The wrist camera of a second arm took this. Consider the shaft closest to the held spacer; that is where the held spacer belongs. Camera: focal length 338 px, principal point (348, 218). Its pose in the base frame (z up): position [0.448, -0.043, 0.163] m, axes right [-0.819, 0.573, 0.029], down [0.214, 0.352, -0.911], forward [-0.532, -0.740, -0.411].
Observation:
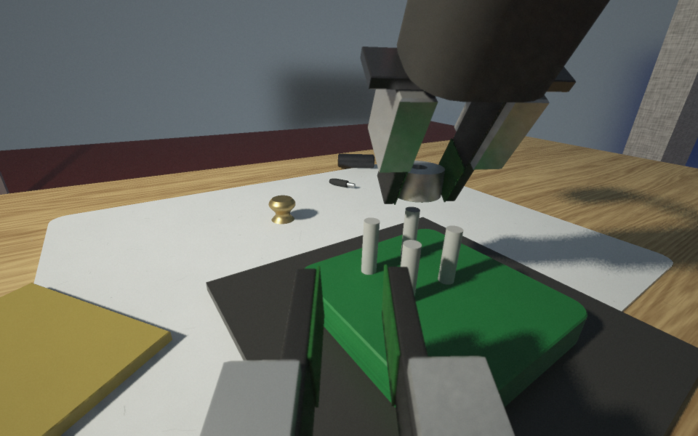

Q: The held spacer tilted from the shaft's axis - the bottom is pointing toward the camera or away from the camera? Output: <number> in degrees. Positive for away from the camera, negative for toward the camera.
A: 0
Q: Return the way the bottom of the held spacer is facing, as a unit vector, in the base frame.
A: [0.01, 0.00, -1.00]
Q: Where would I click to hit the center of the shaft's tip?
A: (412, 209)
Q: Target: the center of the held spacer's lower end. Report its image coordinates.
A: (415, 193)
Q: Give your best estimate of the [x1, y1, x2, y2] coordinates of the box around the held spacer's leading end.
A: [390, 185, 440, 202]
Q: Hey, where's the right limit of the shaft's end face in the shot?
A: (420, 210)
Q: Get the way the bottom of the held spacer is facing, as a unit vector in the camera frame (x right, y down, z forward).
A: [-0.03, 0.91, 0.41]
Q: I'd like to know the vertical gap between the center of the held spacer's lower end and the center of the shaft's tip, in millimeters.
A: 11.2 mm
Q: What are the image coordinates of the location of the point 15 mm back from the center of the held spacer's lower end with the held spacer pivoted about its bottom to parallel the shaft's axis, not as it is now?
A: (418, 170)
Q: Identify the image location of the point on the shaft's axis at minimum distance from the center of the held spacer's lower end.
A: (414, 193)
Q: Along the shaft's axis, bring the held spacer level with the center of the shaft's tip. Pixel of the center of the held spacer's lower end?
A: (413, 209)
